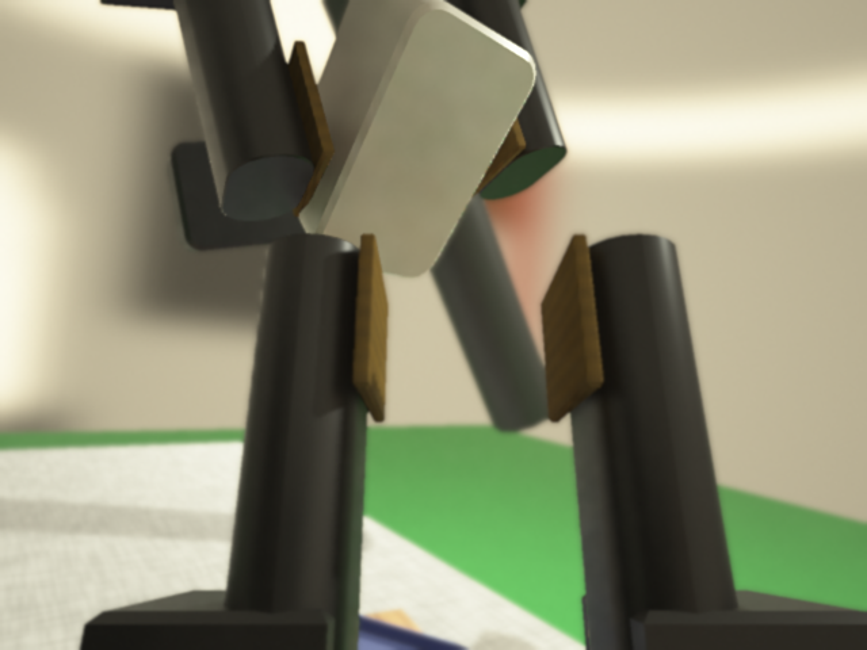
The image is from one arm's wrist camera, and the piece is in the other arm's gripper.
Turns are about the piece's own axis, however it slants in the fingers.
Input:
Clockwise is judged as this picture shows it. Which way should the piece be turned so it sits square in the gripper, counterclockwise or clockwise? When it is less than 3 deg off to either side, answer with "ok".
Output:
Counterclockwise
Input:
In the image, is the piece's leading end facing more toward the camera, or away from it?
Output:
Toward
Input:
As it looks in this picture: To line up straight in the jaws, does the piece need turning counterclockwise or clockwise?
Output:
Counterclockwise
